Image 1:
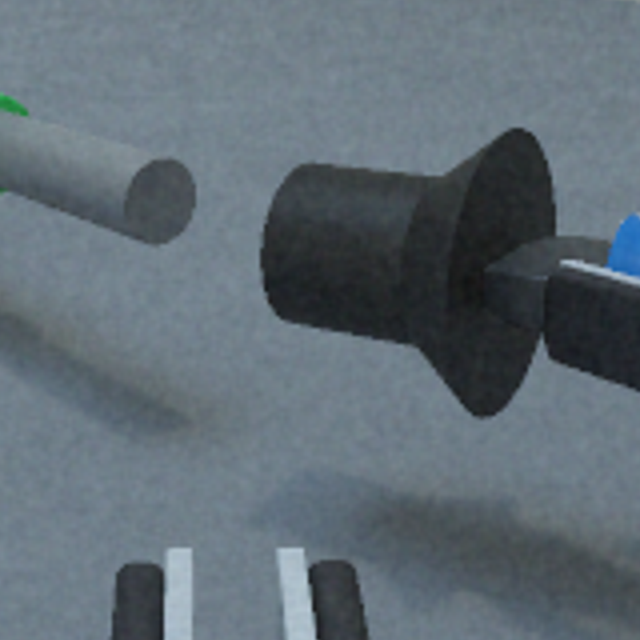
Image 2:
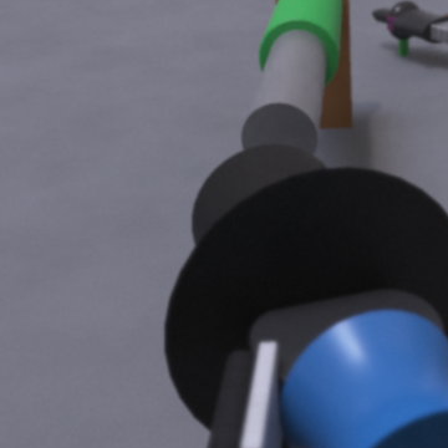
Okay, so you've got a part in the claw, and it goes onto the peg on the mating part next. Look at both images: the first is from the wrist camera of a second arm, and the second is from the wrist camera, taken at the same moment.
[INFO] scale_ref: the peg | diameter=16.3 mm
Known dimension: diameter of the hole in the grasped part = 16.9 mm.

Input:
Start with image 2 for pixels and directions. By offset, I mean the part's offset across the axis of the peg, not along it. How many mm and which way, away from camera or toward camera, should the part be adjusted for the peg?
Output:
1 mm away from the camera.
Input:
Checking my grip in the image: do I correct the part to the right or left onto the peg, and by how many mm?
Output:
Left, 1 mm
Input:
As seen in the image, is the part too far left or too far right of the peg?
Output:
Too far right
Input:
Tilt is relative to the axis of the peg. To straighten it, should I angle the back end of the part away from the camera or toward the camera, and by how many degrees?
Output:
Away from the camera, 6 degrees
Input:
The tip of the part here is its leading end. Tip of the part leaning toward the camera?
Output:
No
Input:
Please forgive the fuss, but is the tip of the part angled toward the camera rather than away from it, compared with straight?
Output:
No
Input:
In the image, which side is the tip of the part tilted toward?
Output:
Left
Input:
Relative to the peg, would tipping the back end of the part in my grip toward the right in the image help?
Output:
No
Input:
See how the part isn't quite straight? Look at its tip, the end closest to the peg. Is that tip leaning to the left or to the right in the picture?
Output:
Left
